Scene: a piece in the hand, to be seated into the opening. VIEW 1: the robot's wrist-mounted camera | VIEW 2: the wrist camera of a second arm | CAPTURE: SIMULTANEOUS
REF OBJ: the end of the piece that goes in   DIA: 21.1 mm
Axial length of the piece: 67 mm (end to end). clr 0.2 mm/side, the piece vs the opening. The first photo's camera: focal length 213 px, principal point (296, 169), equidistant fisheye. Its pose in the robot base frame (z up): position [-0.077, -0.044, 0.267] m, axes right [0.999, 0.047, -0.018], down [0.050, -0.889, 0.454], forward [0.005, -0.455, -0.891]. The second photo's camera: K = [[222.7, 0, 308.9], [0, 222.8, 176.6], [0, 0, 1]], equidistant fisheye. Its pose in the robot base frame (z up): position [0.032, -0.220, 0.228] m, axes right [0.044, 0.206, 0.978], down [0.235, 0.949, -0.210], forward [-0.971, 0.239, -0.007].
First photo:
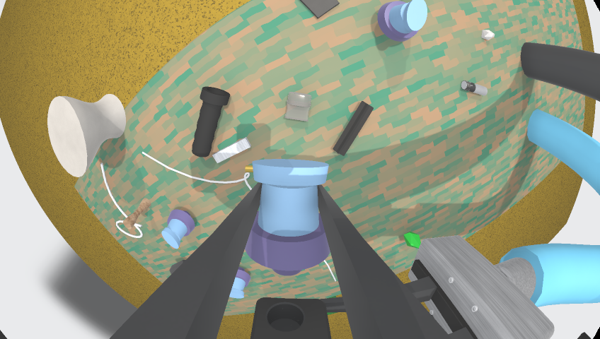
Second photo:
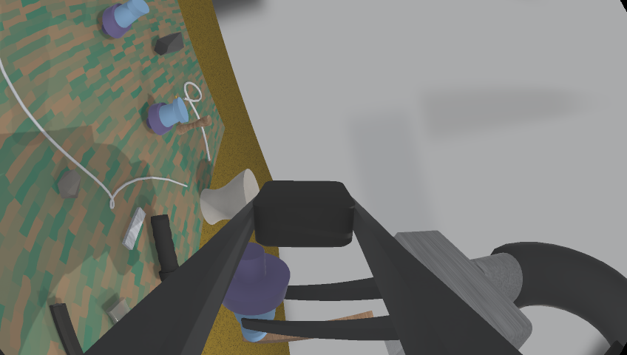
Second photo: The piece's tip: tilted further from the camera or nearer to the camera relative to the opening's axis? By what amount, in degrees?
nearer, 1°

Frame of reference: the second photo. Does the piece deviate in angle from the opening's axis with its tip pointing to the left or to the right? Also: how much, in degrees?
right, 2°

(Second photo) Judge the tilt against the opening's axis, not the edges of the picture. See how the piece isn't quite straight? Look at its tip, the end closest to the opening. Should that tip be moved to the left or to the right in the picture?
Left
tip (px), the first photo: (287, 265)
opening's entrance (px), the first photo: (285, 316)
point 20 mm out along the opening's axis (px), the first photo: (286, 295)
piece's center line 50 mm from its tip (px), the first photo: (289, 192)
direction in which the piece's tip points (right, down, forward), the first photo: [-0.04, 0.97, 0.22]
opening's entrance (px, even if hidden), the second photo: (292, 225)
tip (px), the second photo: (247, 250)
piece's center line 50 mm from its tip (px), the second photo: (254, 307)
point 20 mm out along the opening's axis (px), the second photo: (293, 255)
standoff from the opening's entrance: 18 mm
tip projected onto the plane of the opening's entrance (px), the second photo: (244, 223)
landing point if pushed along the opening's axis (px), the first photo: (286, 285)
